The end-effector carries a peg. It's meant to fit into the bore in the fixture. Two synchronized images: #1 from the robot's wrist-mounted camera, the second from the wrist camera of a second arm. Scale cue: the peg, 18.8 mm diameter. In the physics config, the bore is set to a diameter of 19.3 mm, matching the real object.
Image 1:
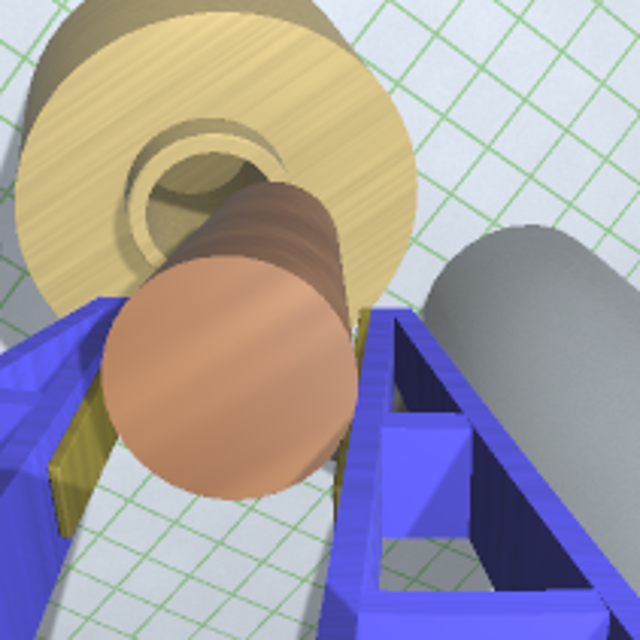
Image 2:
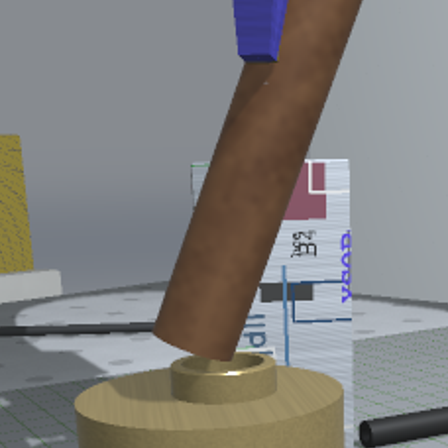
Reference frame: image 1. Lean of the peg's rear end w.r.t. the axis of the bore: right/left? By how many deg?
6° left
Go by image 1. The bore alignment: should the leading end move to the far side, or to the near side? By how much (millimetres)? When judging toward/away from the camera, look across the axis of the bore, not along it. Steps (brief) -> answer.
Image 1: leading end at [273, 246], bore at [212, 213]
Image 2: leading end at [192, 345], bore at [223, 361]
Let g be the gap along the axis, d the offset away from image 1's camera, and s the offset to the right in image 1
s ≈ 6.9 mm
In image 1 it looks 6.7 mm out along the axis: 0.43 g + 0.9 d - 0.04 s = 6.7
In image 2 it looks 3.9 mm out along the axis: 0.98 g + 0.04 d - 0.2 s = 3.9
Solving: g = 5.2 mm, d = 5.3 mm
Final answer: 5.3 mm to the near side
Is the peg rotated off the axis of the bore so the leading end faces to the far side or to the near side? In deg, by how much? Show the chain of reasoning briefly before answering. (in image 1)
Leading end at [273, 246]
50 mm back along its center line: [253, 307]
If it were straight, that would be at [351, 452]
The difference has a component of 147.2 px to the near side
At about 7.96 px/mm, that's 147.2 / 7.96 = 18.5 mm
Its rear end leans asin(18.5 / 50) = 22° that way, so its leading end points to the far side
Final answer: 22° to the far side
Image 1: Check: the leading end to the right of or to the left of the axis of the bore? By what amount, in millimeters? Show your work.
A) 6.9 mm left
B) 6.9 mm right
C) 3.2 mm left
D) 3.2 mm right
Leading end at [273, 246], bore at [212, 213]
Gap along the axis ≈ 5.2 mm
Pushed straight in, it lands at [267, 231]
Its miss has a component of 47.2 px right
Scale that way ≈ 6.87 px/mm
Offset = 47.2 / 6.87 = 6.9 mm
Final answer: B
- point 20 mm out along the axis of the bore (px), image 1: [229, 278]
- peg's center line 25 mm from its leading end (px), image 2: [229, 239]
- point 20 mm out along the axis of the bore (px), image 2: [218, 275]
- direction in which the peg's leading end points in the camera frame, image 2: [-0.36, 0.92, 0.18]
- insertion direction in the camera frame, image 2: [0.02, 0.97, 0.25]
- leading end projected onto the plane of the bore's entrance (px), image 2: [193, 368]
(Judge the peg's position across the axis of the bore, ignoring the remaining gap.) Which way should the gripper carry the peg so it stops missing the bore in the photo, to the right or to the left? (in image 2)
It should carry it to the right.
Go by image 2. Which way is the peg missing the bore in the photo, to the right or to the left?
It's missing it to the left.
